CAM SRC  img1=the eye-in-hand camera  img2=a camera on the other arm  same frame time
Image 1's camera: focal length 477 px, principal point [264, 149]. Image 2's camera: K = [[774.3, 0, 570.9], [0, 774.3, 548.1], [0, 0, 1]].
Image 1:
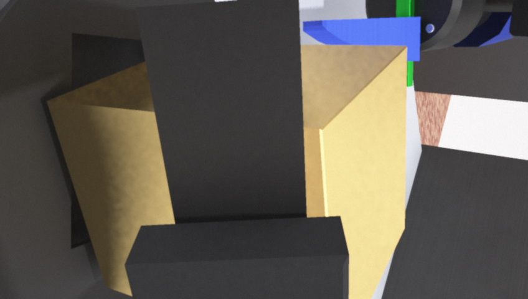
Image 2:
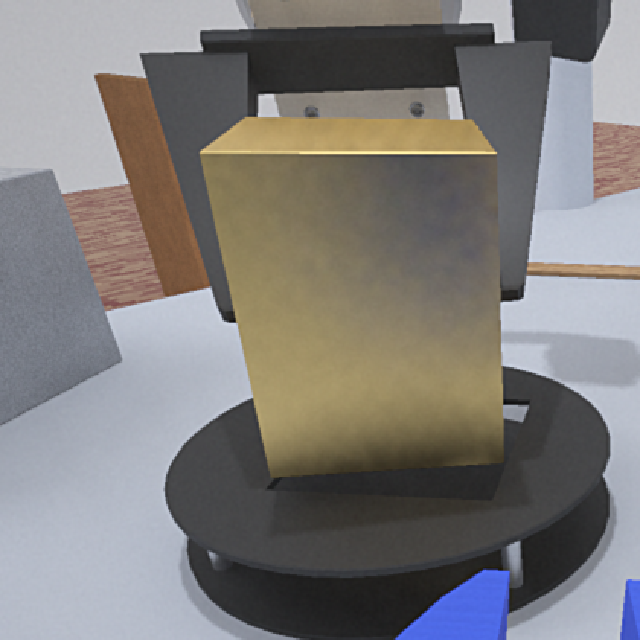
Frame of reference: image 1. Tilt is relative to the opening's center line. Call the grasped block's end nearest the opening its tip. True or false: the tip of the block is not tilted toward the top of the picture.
True

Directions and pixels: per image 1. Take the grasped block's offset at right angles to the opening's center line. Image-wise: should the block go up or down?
Up

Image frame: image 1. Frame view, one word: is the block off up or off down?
down

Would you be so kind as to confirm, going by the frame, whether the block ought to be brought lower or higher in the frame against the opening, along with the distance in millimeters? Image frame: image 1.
Higher, 6.9 mm

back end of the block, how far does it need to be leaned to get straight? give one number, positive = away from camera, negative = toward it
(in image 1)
+1.6°

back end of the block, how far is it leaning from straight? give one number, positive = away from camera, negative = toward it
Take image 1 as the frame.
-1.6°

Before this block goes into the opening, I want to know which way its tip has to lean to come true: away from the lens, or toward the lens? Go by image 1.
Toward the lens

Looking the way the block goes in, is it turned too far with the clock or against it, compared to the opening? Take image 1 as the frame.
Against it

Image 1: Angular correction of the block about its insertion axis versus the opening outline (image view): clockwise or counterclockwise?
clockwise

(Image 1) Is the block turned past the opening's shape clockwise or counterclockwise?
counterclockwise

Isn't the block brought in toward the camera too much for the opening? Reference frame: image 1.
Yes

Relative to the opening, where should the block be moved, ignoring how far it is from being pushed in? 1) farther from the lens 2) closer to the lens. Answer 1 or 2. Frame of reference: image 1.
1

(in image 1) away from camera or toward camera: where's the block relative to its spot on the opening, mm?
toward camera, 1.5 mm
